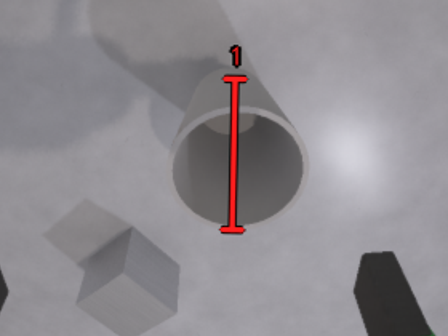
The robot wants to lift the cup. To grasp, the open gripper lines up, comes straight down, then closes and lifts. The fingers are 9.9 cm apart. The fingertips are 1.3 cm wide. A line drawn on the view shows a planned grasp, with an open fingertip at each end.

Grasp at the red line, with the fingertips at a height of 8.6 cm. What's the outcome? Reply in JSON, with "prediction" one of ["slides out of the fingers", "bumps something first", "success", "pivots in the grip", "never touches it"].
{"prediction": "success"}
